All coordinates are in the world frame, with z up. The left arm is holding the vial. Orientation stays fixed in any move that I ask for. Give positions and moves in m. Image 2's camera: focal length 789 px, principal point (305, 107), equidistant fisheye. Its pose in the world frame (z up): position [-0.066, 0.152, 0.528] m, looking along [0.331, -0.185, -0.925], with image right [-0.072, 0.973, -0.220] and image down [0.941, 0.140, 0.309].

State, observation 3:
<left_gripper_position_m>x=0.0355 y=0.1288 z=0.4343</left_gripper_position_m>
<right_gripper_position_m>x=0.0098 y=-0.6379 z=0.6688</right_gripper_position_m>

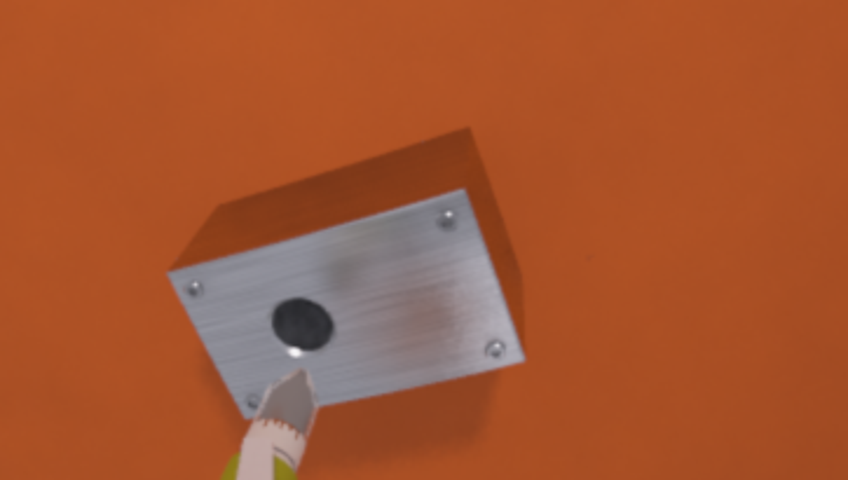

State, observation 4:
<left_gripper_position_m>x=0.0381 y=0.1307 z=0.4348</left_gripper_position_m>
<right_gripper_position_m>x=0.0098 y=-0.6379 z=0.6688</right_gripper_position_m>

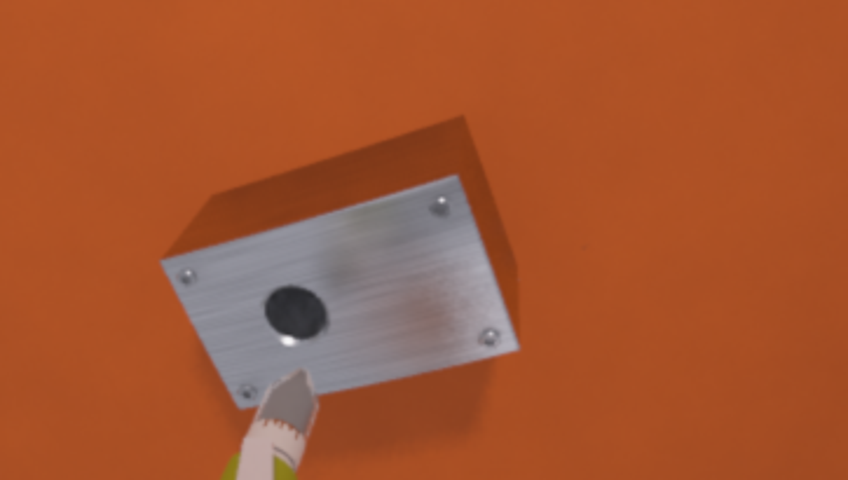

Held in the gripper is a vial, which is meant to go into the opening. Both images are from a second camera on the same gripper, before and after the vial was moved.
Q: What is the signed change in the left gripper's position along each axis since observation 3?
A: x=0.0026 y=0.0019 z=0.0005
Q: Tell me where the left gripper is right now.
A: x=0.0381 y=0.1307 z=0.4348
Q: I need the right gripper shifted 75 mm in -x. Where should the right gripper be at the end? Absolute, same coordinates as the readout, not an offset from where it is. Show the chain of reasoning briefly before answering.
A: Now at x=0.0098 y=-0.6379 z=0.6688
Move by x=-0.0750 y=0.0000 z=0.0000
x: 0.0098 - 0.0750 = -0.0652
y: -0.6379 + 0.0000 = -0.6379
z: 0.6688 + 0.0000 = 0.6688
Answer: x=-0.0652 y=-0.6379 z=0.6688
